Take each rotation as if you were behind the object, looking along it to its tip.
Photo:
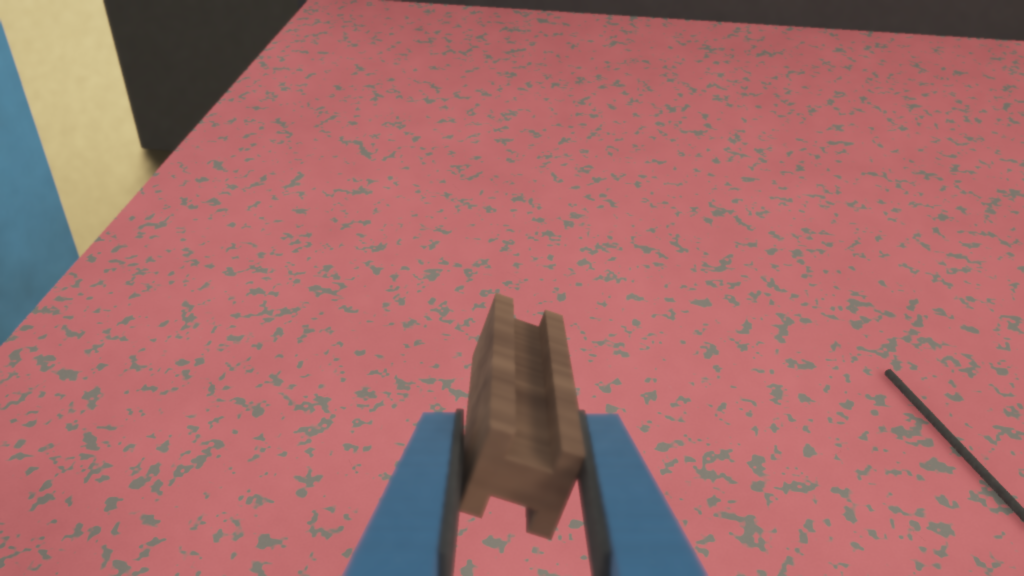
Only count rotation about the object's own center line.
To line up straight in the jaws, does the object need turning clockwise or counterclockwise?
Counterclockwise
